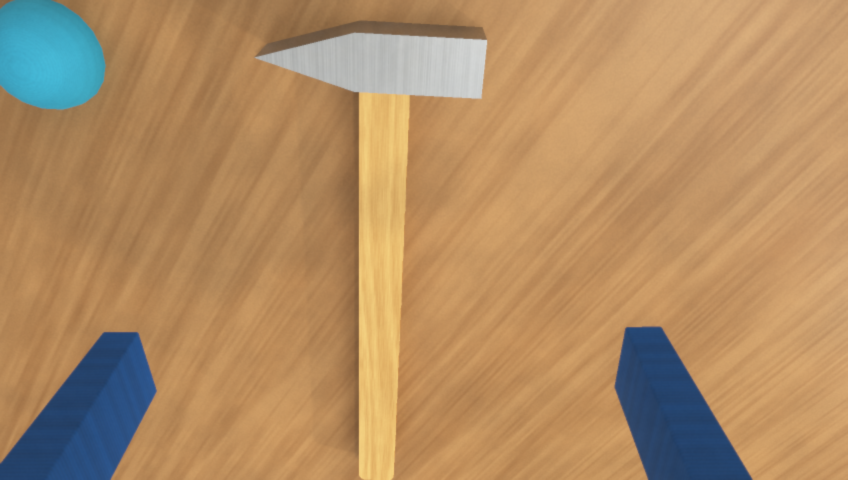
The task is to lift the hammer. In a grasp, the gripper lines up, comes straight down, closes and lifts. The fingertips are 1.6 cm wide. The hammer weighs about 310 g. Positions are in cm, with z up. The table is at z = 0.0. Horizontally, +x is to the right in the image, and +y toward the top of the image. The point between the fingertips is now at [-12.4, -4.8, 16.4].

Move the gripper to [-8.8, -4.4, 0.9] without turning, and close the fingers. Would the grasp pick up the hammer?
No
